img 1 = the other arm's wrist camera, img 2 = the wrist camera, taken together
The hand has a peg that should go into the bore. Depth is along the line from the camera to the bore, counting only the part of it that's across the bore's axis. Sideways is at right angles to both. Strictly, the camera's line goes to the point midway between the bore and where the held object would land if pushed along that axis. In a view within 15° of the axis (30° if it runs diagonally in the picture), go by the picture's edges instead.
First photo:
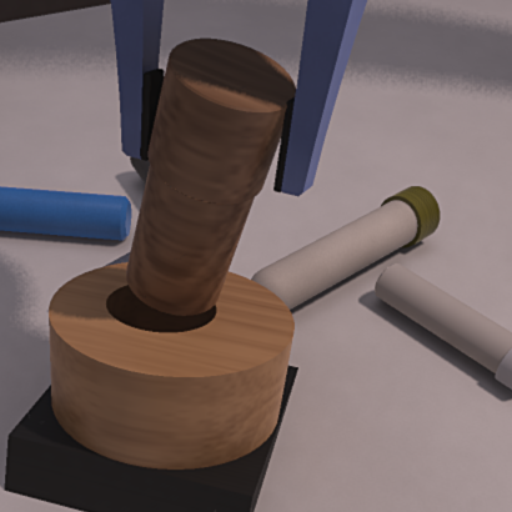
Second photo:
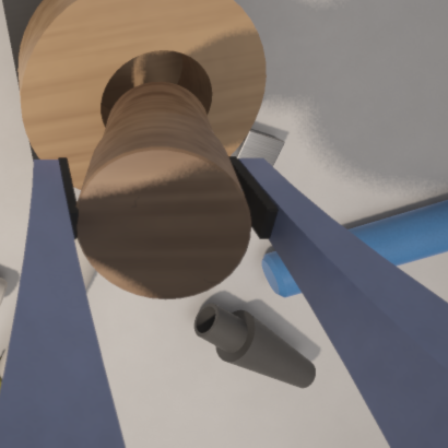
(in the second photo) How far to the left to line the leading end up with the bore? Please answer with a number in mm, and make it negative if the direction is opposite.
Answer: -3.8

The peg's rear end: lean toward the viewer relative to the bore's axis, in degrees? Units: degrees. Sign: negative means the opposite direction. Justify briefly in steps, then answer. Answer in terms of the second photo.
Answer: Leading end at (156, 128)
50 mm back along its center line: (157, 187)
If it were straight, that would be at (210, 220)
The difference has a component of 47.4 px toward the viewer
At about 3.43 px/mm, that's 47.4 / 3.43 = 13.8 mm
Its rear end leans asin(13.8 / 50) = 16° that way, so its leading end points away from the viewer
Answer: 16

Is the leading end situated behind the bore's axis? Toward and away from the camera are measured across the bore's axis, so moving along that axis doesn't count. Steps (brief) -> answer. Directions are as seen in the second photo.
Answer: The second photo: leading end at (156, 128), bore at (155, 103)
The first photo: leading end at (172, 286), bore at (161, 305)
Let g be the gap along the axis, d the offset away from the second photo's camera, and s the offset to the right in the second photo
s ≈ -3.8 mm
In the second photo it looks 6.8 mm out along the axis: 0.47 g + 0.88 d + 0.02 s = 6.8
In the first photo it looks 6.5 mm out along the axis: 0.89 g + 0.45 d - 0.06 s = 6.5
Solving: g = 4.2 mm, d = 5.5 mm
Answer: yes

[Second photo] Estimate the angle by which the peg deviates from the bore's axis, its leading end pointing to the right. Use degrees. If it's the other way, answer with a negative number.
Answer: 7
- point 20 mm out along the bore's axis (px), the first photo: (165, 246)
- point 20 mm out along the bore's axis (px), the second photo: (173, 131)
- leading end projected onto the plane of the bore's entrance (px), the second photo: (153, 122)
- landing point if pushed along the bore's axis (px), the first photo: (171, 298)
